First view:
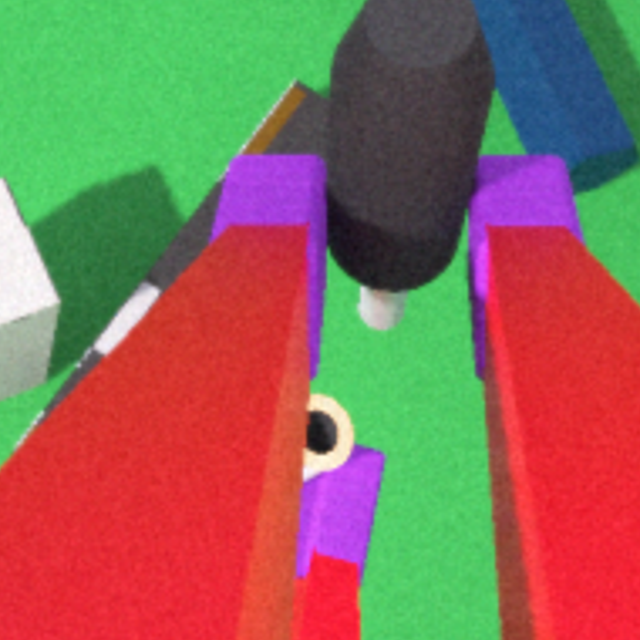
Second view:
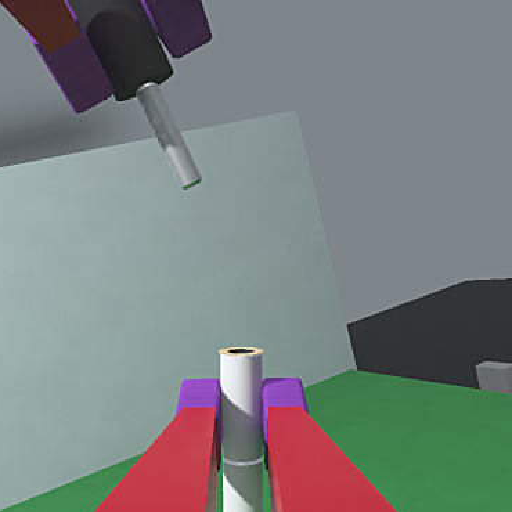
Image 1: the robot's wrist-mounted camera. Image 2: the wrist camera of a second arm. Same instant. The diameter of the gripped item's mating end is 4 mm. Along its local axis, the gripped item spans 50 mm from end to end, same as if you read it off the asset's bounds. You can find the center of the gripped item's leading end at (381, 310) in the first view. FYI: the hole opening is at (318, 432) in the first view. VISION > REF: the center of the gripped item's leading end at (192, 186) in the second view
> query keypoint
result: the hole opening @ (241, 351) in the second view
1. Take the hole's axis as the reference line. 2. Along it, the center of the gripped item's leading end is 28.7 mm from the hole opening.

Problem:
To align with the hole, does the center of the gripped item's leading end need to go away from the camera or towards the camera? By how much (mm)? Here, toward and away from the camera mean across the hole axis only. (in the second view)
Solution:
1.3 mm towards

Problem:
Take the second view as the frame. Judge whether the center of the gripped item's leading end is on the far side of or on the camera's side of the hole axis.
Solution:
Far side

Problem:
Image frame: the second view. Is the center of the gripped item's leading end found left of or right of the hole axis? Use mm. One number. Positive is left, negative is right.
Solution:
7.8

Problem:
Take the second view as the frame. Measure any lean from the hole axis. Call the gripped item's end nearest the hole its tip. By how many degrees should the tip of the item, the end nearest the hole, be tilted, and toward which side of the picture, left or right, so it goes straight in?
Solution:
24.6° to the left

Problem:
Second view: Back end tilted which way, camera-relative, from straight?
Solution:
Toward the camera.

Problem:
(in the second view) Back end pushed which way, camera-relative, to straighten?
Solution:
Away from the camera.
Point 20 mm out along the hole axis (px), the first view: (411, 374)
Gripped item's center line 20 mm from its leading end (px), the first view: (393, 217)
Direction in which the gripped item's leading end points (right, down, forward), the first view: [-0.05, 0.50, 0.87]
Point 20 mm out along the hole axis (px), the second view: (239, 236)
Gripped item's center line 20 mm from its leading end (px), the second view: (139, 74)
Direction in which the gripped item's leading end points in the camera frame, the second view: [0.43, 0.88, 0.19]
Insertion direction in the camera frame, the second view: [0.02, 0.99, 0.15]
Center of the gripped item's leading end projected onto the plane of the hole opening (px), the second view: (197, 350)
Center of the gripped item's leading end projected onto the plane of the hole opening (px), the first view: (251, 402)
